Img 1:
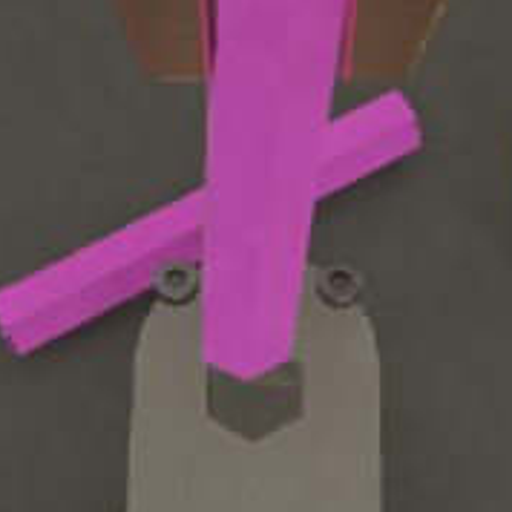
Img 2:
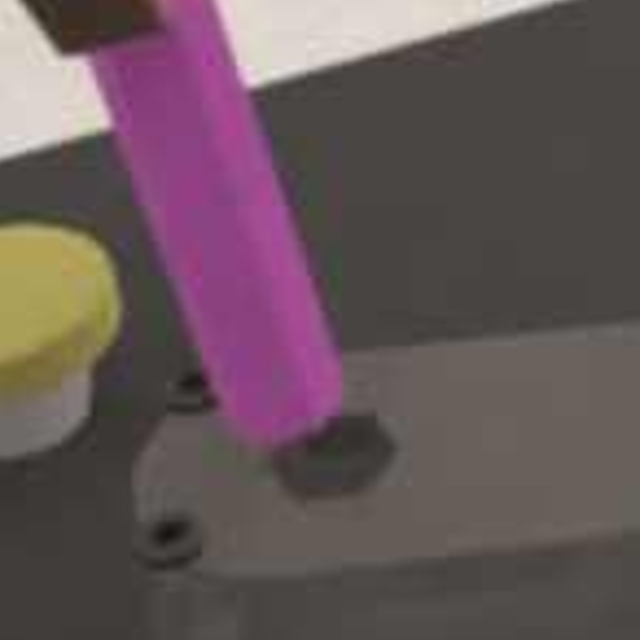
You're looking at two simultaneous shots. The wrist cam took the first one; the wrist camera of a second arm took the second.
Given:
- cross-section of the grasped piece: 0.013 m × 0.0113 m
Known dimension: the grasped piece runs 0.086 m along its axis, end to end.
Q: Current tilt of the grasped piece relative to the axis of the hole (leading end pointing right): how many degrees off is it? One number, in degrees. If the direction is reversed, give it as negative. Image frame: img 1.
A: -4
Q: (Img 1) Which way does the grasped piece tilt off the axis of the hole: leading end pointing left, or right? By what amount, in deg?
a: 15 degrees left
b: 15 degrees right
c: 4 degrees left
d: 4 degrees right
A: c
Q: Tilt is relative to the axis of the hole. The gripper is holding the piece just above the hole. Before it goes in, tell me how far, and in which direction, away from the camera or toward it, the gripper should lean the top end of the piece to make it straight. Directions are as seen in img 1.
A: 8 degrees, toward the camera
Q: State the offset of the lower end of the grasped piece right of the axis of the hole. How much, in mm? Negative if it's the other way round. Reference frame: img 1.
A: -1.0
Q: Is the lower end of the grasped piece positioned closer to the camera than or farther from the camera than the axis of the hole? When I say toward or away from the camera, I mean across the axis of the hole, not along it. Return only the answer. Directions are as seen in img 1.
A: farther
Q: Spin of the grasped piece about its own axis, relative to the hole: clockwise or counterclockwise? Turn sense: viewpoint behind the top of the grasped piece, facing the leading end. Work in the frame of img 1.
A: counterclockwise
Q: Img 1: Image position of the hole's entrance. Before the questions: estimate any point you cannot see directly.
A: [253, 388]
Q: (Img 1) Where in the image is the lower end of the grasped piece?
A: [244, 340]
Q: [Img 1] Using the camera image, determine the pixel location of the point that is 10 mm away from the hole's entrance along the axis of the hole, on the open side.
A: [253, 359]
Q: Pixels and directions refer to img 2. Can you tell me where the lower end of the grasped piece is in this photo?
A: [287, 408]
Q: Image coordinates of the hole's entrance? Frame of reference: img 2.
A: [331, 452]
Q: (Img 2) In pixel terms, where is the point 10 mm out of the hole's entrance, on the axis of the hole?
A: [320, 385]
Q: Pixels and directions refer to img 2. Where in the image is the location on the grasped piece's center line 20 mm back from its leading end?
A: [233, 258]
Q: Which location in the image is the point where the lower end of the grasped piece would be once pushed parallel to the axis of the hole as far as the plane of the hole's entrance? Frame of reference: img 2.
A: [297, 464]
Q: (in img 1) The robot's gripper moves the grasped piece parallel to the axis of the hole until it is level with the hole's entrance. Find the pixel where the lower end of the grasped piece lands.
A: [245, 364]
